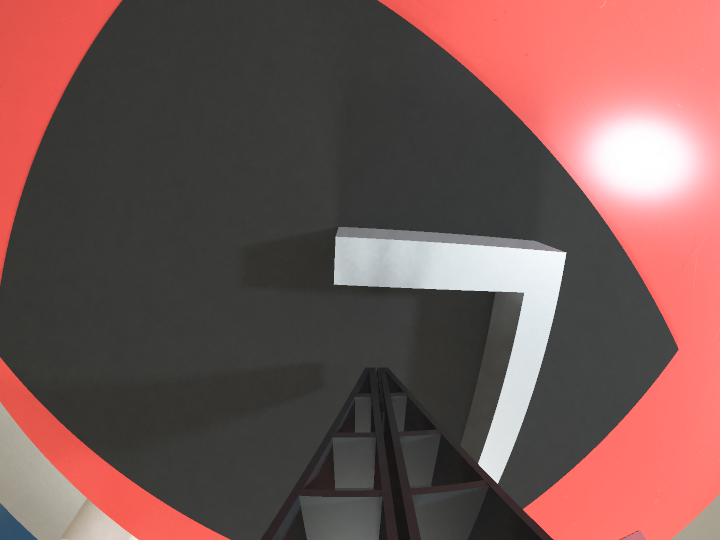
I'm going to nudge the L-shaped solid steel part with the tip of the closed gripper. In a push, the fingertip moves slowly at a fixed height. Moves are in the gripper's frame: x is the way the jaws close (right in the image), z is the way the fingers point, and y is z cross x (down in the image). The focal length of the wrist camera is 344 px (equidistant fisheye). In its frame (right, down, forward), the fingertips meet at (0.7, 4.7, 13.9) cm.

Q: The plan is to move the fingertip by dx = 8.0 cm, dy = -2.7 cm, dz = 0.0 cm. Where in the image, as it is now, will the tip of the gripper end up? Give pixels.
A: (555, 317)

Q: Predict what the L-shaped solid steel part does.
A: It slides along with almost no turn.

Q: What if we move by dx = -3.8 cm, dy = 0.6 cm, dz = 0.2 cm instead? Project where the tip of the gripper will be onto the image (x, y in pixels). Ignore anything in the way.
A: (288, 389)

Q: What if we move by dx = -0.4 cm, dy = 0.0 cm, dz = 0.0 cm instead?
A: (367, 381)

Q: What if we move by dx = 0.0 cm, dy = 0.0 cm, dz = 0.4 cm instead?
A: (375, 375)
